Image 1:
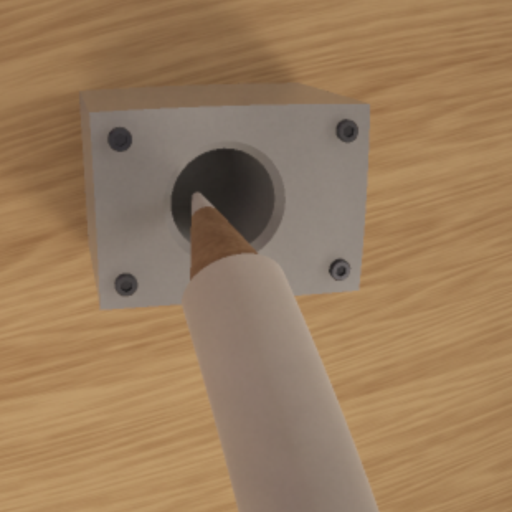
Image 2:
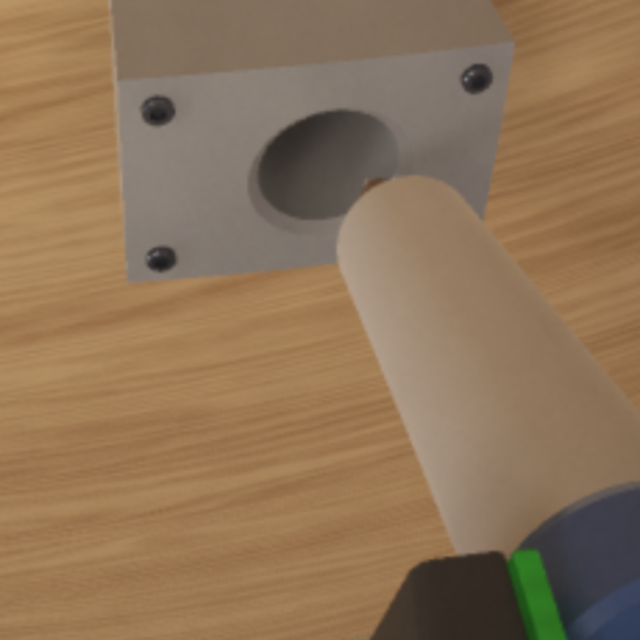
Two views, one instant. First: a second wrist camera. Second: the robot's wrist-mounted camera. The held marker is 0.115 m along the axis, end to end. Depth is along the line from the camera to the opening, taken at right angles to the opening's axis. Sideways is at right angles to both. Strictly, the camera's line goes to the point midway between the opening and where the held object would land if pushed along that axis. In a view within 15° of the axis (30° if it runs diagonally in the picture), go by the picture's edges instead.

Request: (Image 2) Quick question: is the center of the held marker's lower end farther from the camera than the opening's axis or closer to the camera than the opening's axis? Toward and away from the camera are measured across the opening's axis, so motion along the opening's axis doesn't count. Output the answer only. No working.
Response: Farther
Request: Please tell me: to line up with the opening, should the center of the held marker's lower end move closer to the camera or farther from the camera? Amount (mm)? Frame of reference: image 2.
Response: Closer, 3.8 mm
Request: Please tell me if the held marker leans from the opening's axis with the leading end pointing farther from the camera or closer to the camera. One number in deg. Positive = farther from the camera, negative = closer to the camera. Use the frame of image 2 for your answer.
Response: 24
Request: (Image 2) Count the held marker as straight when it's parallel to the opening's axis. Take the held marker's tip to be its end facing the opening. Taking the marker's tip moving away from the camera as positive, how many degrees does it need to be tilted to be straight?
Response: -24°
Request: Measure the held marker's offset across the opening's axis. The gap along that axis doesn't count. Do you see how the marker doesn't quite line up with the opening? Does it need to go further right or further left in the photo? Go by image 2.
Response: It needs to go further left.
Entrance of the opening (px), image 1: x=225, y=203
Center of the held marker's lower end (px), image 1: x=196, y=196
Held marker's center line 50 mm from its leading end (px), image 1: x=273, y=404
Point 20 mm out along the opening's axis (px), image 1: x=253, y=233
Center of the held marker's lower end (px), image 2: x=370, y=182
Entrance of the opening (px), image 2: x=331, y=174
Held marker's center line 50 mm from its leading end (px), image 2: x=448, y=311
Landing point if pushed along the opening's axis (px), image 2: x=369, y=180
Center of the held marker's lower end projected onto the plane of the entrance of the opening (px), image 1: x=196, y=195
